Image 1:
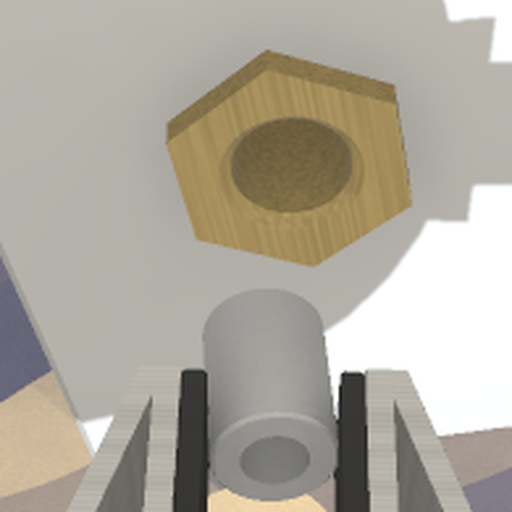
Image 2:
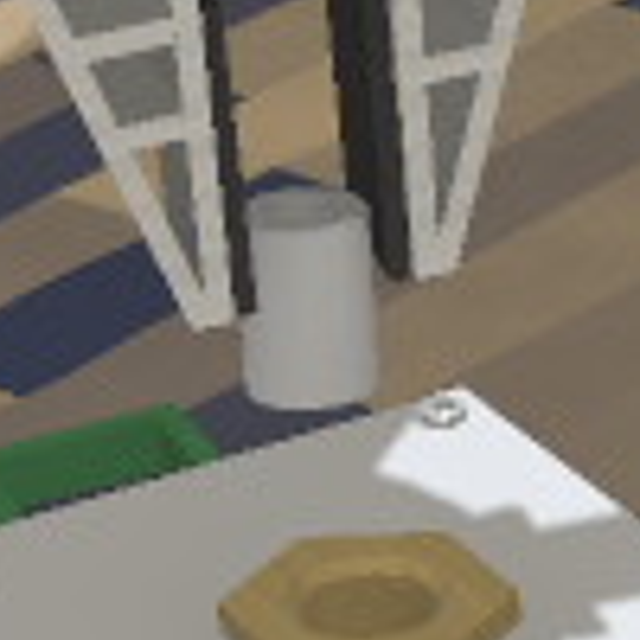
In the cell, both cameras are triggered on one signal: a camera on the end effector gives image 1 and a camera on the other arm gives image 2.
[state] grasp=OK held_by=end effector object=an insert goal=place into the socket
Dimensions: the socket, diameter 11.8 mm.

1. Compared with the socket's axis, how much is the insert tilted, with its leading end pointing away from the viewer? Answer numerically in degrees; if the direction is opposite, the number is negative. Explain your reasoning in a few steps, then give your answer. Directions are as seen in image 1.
Leading end at (263, 334)
10 mm back along its center line: (270, 415)
If it were straight, that would be at (265, 422)
The difference has a component of 5.8 px toward the viewer
At about 7.72 px/mm, that's 5.8 / 7.72 = 0.8 mm
Its tail end leans asin(0.8 / 10) = 5° that way, so its leading end points away from the viewer
So: 5

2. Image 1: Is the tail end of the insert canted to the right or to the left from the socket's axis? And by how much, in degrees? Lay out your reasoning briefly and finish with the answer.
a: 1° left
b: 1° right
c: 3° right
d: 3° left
Leading end at (263, 334)
10 mm back along its center line: (270, 415)
If it were straight, that would be at (265, 422)
The difference has a component of 5.5 px to the right
At about 11.99 px/mm, that's 5.5 / 11.99 = 0.5 mm
Its tail end leans asin(0.5 / 10) = 3° that way, so its leading end points to the left
So: c

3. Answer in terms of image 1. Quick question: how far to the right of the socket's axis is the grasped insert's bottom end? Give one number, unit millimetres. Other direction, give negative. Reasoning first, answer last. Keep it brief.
Leading end at (263, 334), socket at (291, 175)
Gap along the axis ≈ 20.6 mm
Pushed straight in, it lands at (258, 177)
Its miss has a component of 33.1 px to the left
Scale that way ≈ 10.42 px/mm
Offset = 33.1 / 10.42 = 3.2 mm
So: -3.2
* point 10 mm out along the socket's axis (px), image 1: (295, 247)
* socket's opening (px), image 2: (366, 596)
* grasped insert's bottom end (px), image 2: (311, 384)
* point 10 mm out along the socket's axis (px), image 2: (358, 491)
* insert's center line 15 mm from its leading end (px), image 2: (300, 209)
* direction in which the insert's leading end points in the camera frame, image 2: [0.11, 0.91, 0.40]
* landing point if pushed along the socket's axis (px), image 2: (330, 605)
